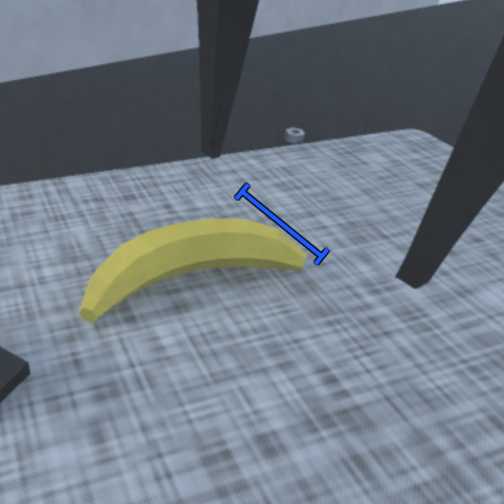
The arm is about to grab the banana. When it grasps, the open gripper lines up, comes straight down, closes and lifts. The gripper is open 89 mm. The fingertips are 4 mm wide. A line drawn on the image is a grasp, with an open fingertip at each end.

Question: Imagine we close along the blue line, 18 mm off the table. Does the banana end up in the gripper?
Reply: No
